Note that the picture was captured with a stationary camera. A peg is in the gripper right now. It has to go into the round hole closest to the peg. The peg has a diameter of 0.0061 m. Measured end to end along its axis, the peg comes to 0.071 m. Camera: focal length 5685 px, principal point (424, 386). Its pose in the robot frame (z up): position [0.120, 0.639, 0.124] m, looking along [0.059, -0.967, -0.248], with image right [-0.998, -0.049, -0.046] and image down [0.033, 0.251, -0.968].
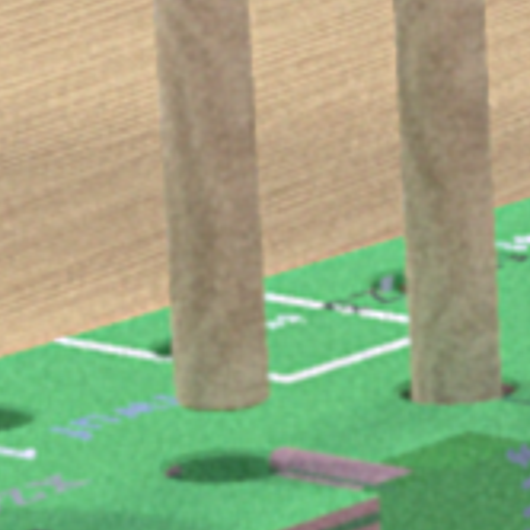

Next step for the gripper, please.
It's lined up and straight, so slide it straight in.
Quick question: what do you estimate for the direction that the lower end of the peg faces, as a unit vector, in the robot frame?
[0.00, 0.00, -1.00]
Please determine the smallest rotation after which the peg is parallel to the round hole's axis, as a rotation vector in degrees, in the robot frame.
[0, 0, 0]
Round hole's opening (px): (225, 465)
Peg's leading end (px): (223, 401)
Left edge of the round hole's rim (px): (163, 469)
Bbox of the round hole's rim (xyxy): [164, 449, 286, 481]
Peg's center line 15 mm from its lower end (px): (210, 174)
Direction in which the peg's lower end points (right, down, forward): [0.04, 0.97, 0.25]
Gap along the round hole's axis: 4.4 mm
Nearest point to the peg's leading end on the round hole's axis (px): (221, 399)
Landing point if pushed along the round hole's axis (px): (226, 467)
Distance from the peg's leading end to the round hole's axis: 0.6 mm
